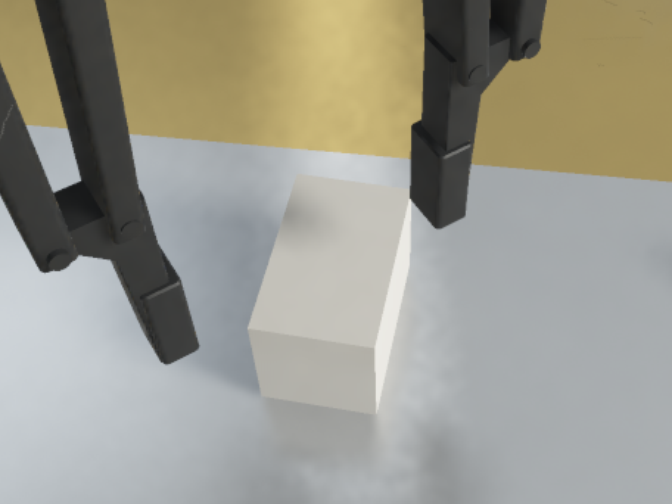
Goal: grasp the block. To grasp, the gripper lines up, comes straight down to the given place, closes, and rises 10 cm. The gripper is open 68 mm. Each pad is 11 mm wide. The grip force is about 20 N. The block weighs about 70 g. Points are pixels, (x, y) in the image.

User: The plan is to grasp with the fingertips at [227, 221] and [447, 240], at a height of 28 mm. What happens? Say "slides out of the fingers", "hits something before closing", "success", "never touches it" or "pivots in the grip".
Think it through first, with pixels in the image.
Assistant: Way in: clear.
The fingers overlap it by 9 mm from their tips.
Width at the pads: 35 mm
Once gripped, the pads press on it head-on.
Weight: about 70 g
Center of mass: [336, 293], 17 mm horizontally from the middle of where it's gripped
The pads can hold that.
Answer: success
